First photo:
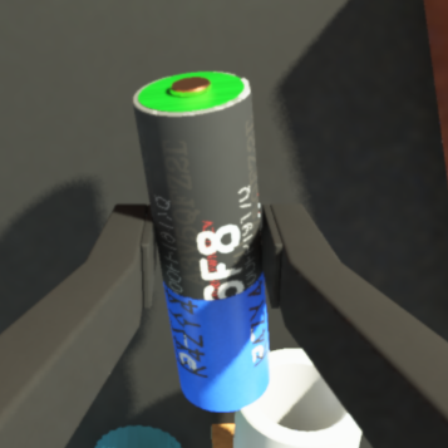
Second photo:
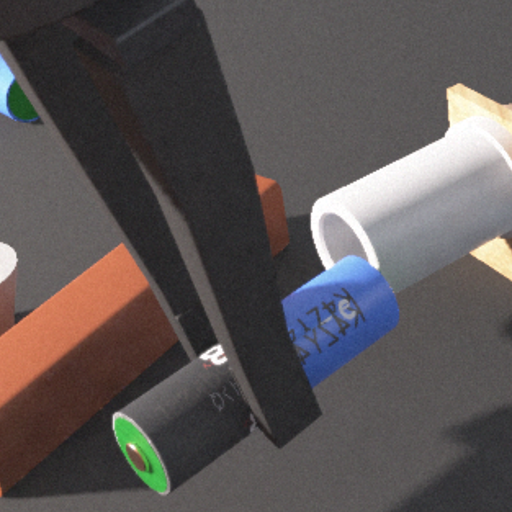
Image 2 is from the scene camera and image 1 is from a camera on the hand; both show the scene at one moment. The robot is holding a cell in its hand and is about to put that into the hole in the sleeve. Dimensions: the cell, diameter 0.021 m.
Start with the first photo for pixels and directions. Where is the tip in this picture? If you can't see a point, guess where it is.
x=225, y=378
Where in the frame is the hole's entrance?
x=300, y=393
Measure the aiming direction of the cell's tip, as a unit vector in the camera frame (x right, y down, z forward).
[0.11, 0.83, 0.54]
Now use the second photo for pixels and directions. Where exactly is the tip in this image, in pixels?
x=370, y=292
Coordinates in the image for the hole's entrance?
x=344, y=253
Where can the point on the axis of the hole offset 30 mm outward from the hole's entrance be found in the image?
x=247, y=304
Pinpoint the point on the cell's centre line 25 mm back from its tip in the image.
x=294, y=346
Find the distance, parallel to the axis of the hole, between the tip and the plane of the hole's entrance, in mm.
5.3 mm
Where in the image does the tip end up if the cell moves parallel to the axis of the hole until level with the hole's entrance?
x=387, y=282
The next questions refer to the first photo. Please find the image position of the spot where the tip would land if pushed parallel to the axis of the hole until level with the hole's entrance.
x=224, y=394
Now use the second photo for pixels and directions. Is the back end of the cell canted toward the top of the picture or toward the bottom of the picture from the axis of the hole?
down
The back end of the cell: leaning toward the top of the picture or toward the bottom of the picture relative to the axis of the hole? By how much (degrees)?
6° down
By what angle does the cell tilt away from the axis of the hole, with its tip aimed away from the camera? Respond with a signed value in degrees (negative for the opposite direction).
4
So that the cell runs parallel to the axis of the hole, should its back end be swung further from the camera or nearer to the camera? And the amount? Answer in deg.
4° further
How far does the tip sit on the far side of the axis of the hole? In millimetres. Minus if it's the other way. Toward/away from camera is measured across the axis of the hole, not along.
-13.9
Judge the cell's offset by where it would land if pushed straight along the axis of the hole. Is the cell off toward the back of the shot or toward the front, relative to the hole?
Toward the front
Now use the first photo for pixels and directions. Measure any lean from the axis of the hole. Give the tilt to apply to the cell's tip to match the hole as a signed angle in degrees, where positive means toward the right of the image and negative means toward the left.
-7°
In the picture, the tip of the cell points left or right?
right
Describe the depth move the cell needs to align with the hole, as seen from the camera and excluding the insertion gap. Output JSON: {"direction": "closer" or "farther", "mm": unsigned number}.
{"direction": "farther", "mm": 3.3}
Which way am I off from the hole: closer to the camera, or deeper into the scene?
Closer to the camera.
